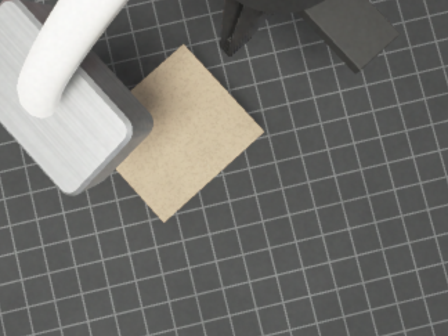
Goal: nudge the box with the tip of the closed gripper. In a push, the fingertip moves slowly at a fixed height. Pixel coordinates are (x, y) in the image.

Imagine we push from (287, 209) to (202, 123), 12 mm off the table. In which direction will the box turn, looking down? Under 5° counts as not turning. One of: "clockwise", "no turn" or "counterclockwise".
counterclockwise
